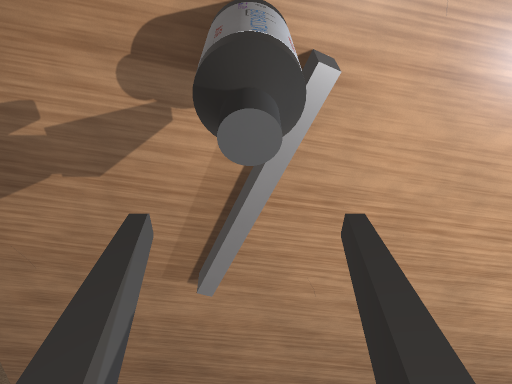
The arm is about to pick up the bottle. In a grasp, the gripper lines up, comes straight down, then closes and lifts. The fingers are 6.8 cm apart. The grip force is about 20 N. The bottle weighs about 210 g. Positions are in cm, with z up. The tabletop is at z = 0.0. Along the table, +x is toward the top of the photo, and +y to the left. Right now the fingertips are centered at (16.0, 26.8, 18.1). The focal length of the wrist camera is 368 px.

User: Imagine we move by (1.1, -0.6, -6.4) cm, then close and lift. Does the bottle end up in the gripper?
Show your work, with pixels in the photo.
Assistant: Open fingertips: (189, 113) and (332, 114)
Their height above the table: 11.6 cm
Way in: clear.
The fingers overlap it by 2.3 cm from their tips.
Width at the pads: 2.8 cm
Once gripped, the pads press on it head-on.
Weight: about 210 g
Center of mass: (249, 70), 0.1 cm horizontally from the middle of where it's gripped
The pads can hold that.
Answer: Yes
